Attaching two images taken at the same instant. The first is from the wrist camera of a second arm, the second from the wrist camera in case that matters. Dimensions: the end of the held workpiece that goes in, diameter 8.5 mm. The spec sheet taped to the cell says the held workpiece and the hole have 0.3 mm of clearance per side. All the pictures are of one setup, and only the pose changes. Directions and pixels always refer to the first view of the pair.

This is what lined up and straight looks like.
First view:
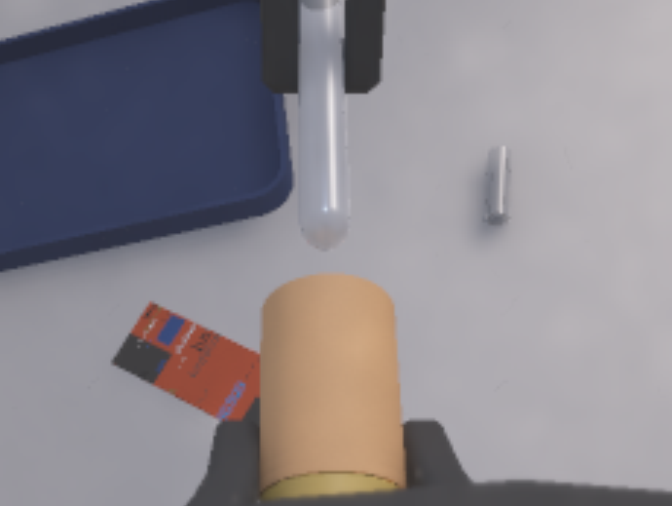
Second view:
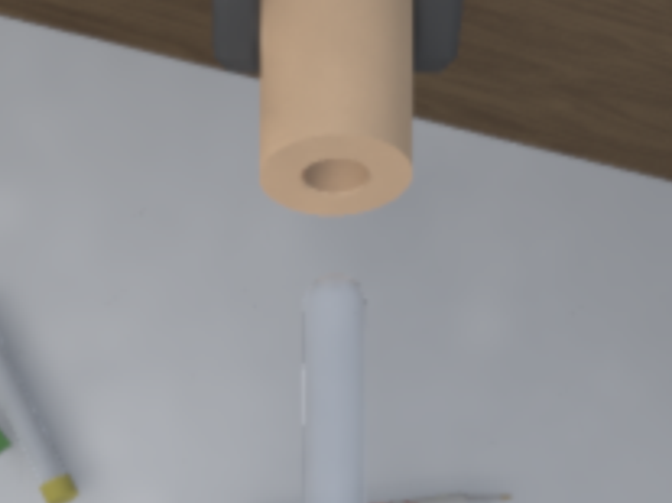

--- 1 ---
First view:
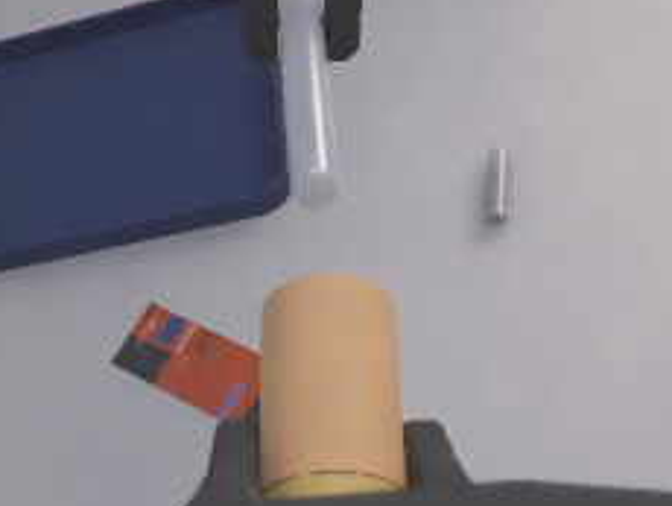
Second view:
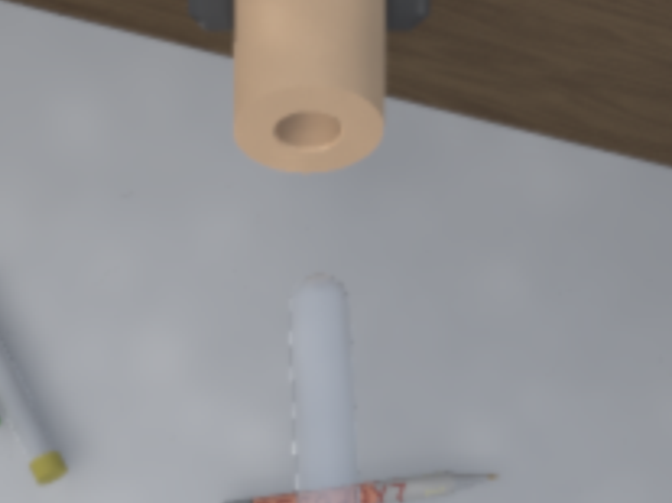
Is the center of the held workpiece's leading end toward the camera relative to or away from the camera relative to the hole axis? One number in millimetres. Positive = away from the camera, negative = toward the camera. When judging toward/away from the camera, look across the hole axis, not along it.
-1
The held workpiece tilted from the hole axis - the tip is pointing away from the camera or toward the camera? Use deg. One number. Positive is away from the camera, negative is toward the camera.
0.5
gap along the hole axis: 21 mm

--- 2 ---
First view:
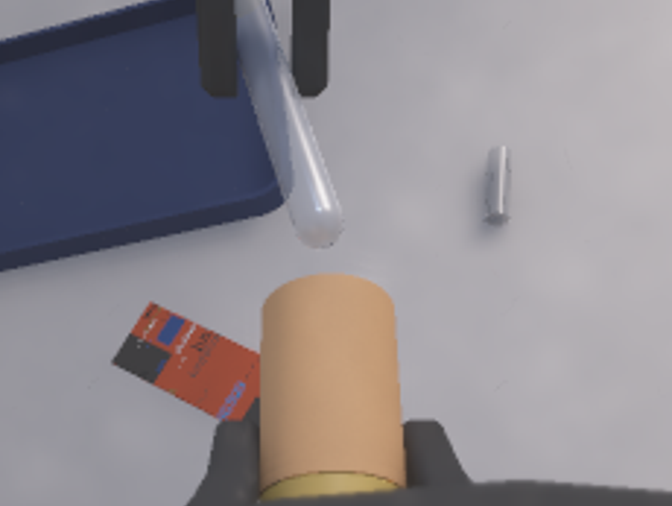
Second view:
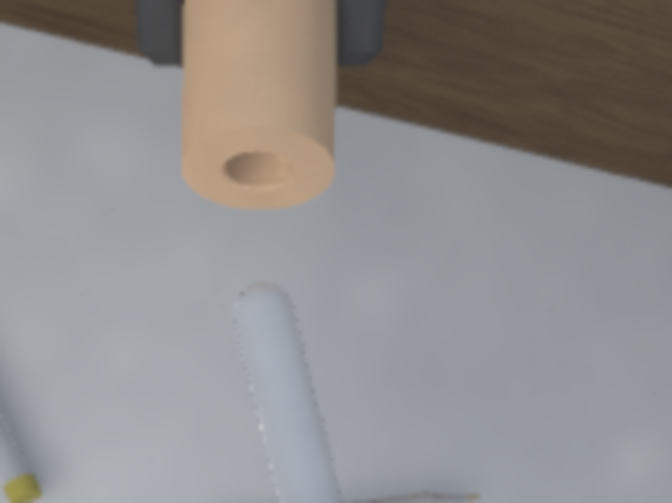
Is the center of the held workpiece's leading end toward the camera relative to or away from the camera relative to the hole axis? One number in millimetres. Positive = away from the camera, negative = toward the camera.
2
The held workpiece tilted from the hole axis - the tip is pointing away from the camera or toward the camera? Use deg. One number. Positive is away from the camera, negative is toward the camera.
1.4
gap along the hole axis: 15 mm

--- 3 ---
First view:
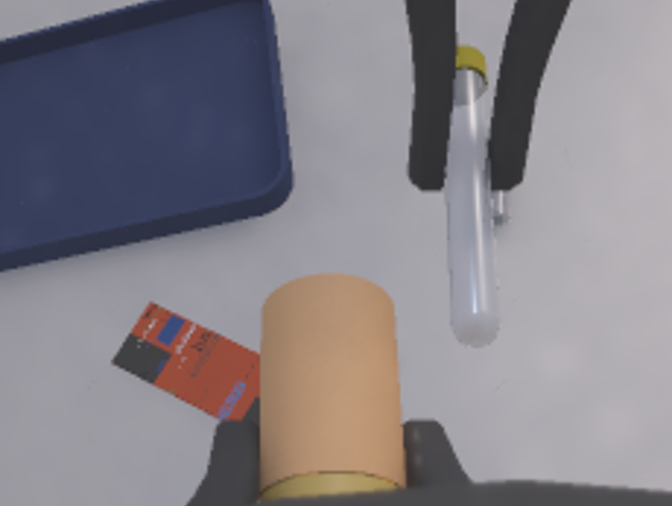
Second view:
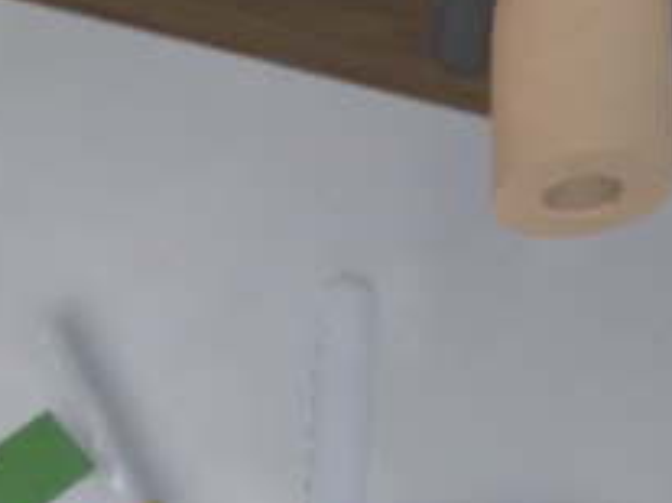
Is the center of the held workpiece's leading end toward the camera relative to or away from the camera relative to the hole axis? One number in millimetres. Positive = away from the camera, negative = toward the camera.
19
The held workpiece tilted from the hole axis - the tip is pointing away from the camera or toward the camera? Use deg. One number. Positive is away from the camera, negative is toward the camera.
-0.9
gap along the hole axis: 4 mm

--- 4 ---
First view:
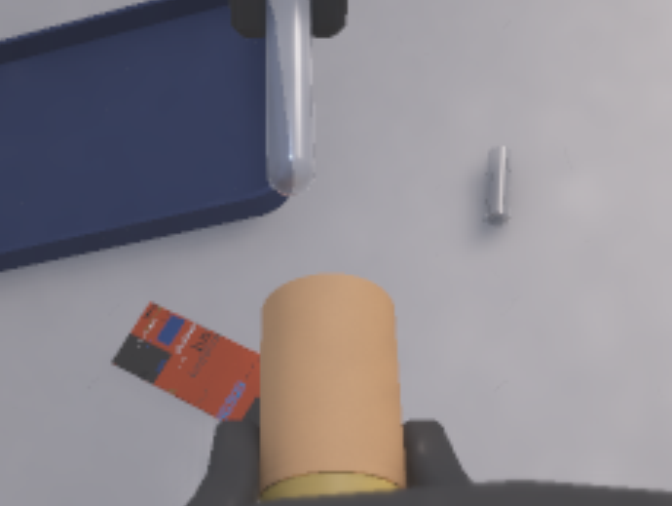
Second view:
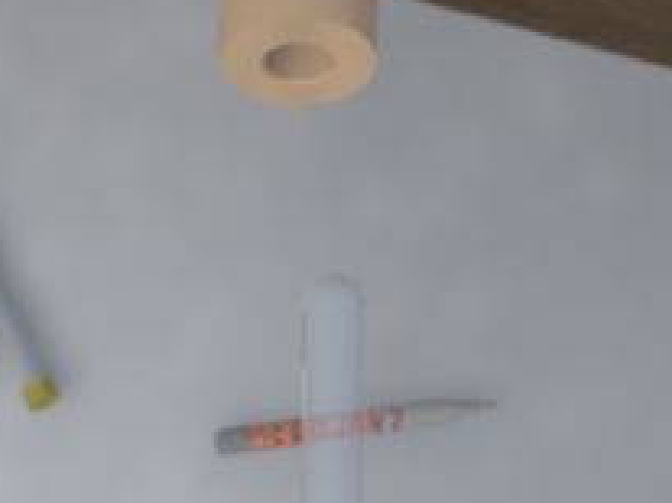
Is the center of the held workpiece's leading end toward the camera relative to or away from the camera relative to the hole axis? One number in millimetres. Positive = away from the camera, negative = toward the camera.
2
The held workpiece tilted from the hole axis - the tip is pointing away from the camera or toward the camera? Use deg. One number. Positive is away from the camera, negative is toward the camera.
5.5
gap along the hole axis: 27 mm
